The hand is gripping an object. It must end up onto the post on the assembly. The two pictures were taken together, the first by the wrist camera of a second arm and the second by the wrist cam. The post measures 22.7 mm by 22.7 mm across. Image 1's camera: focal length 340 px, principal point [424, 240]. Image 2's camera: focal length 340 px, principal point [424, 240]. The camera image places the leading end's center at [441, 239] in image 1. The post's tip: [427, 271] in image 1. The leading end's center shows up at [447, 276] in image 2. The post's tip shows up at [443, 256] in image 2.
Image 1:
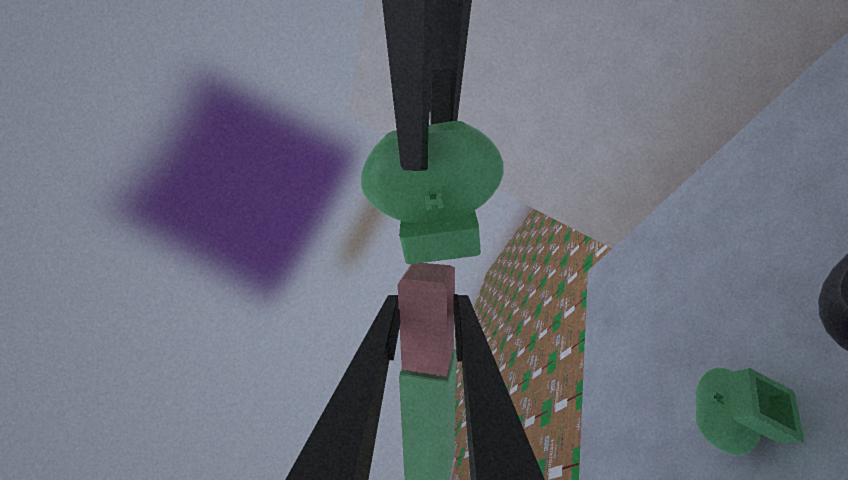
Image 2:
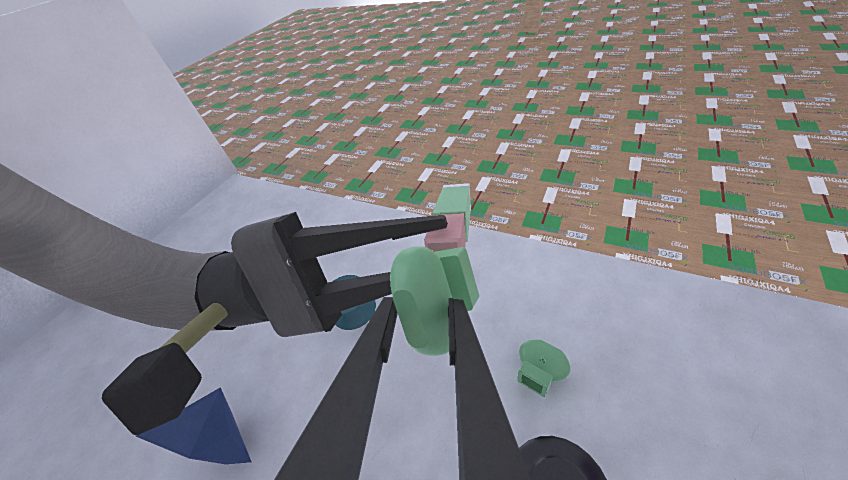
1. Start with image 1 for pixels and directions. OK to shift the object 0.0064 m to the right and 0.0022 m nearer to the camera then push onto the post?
Not yet. That move goes the wrong way. Tilt the object's back end 8° to the right and 13° further from the camera, pivoting on its leading end. Roll it 13° clockwise, as seen from its back end. Move the object 0.0064 m to the left and 0.0022 m nearer to the camera. Then guide it straight on.
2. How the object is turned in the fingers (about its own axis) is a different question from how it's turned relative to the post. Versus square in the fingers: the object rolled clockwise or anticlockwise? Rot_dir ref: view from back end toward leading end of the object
Anticlockwise
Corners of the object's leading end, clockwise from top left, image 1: [407, 225], [472, 216], [481, 255], [405, 265]
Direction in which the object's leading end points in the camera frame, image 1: [0.15, 0.82, 0.55]
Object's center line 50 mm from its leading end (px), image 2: [410, 319]
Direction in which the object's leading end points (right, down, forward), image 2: [0.40, -0.31, 0.86]
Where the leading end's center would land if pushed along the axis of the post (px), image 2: [449, 264]
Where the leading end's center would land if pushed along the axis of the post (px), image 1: [441, 269]
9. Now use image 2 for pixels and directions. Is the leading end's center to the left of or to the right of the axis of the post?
Right
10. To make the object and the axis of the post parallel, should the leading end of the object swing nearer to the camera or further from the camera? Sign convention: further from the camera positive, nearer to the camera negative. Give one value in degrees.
-1
